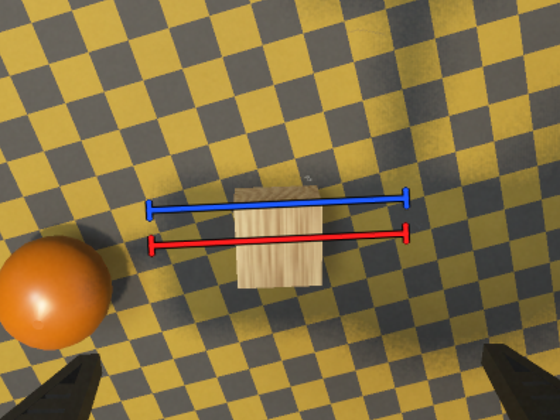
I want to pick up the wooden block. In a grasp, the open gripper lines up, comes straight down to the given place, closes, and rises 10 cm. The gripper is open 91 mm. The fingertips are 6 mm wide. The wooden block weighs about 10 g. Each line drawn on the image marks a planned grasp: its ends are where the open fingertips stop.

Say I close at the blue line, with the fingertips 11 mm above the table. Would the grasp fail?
No
